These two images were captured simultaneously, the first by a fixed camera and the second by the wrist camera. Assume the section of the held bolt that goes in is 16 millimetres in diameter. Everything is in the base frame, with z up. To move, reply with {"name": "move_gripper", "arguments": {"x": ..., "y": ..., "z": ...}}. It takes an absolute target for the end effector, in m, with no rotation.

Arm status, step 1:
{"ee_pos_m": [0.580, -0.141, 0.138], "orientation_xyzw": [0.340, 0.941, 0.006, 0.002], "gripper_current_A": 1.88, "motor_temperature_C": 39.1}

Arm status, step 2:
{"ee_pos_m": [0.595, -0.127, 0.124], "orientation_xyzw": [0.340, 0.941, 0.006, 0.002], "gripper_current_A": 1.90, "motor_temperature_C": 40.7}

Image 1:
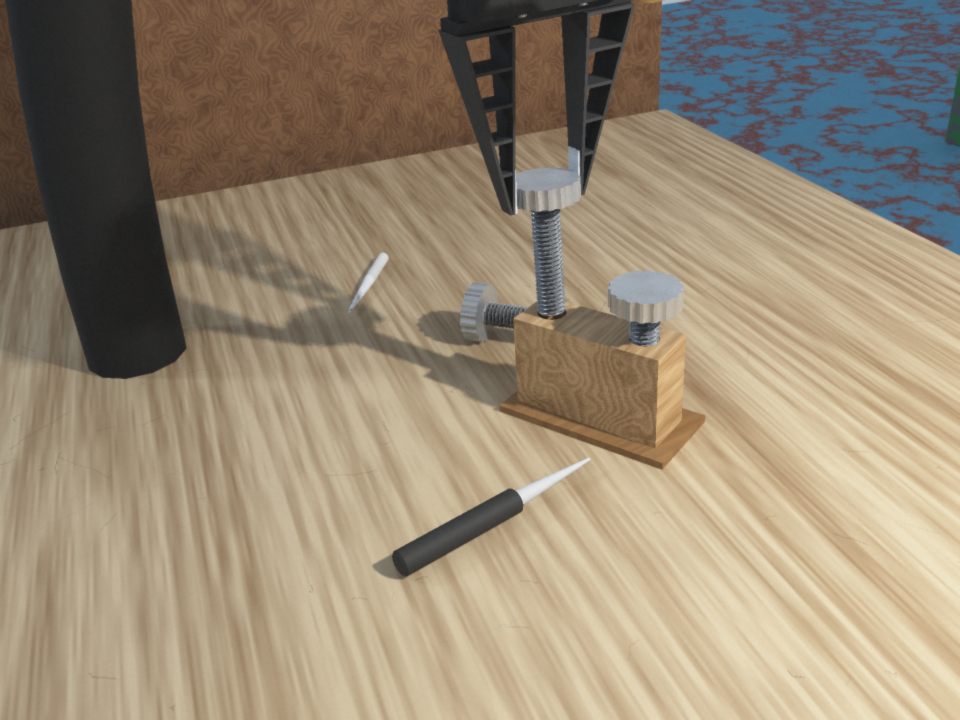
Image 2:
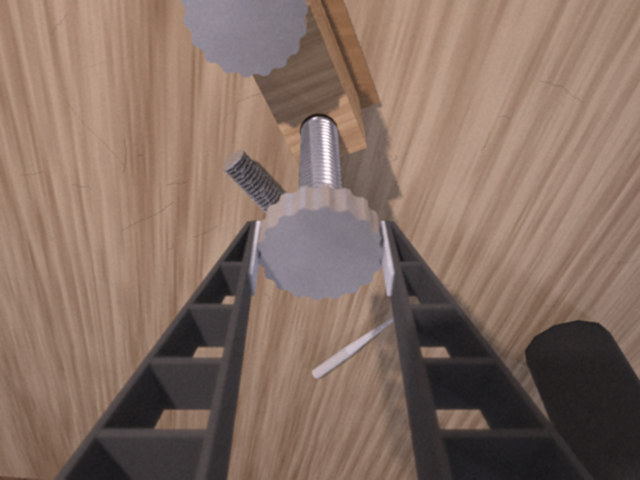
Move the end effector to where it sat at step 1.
{"name": "move_gripper", "arguments": {"x": 0.580, "y": -0.141, "z": 0.138}}
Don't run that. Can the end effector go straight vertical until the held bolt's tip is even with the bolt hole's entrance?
{"name": "move_gripper", "arguments": {"x": 0.595, "y": -0.127, "z": 0.122}}
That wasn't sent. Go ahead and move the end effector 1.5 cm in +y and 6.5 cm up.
{"name": "move_gripper", "arguments": {"x": 0.595, "y": -0.112, "z": 0.189}}
